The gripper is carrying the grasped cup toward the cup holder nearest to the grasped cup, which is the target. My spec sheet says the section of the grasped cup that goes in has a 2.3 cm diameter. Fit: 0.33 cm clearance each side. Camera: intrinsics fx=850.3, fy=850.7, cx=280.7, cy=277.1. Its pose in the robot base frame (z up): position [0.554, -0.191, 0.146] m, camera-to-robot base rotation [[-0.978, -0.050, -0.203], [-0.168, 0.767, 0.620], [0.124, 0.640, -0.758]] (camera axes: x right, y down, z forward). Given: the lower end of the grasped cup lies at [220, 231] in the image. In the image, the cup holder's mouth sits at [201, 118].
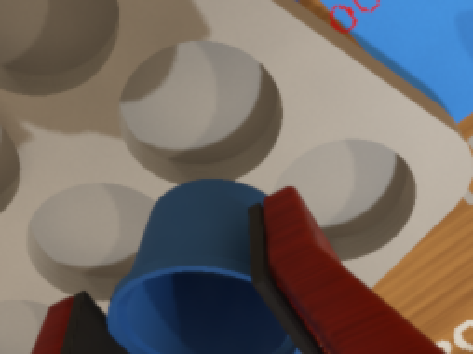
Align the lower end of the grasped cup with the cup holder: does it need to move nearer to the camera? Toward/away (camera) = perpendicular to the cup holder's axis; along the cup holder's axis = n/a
yes
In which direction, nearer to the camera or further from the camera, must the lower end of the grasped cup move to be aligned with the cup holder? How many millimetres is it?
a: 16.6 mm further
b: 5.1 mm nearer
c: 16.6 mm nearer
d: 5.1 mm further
b
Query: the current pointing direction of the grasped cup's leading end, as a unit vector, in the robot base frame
[-0.15, -0.19, -0.97]
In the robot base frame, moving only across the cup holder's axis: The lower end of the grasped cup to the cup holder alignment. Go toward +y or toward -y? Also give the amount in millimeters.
4.8 mm -y
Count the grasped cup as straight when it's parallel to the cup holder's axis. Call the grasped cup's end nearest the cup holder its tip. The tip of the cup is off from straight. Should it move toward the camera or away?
away
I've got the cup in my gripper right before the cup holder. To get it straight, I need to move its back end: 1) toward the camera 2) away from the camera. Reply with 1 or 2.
1
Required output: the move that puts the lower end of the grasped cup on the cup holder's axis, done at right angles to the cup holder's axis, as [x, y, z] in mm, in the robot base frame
[2.1, -4.8, 0.0]
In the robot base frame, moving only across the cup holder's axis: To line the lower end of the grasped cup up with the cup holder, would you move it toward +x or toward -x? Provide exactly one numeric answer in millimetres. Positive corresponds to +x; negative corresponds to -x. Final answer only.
+2.1
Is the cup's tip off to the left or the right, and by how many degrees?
The right, 11°
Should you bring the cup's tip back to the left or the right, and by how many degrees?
The left, 11°
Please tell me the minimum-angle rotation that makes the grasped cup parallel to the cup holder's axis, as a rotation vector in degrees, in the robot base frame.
[11, -9, 0]
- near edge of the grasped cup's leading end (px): [212, 178]
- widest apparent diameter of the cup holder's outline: 164 px
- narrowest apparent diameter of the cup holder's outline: 145 px
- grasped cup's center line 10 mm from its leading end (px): [214, 279]
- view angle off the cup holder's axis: 29°
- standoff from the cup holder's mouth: 27.6 mm
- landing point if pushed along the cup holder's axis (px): [210, 142]
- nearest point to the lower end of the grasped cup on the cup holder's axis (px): [211, 206]
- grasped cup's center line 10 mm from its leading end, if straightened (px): [225, 271]
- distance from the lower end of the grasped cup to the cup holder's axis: 5.2 mm
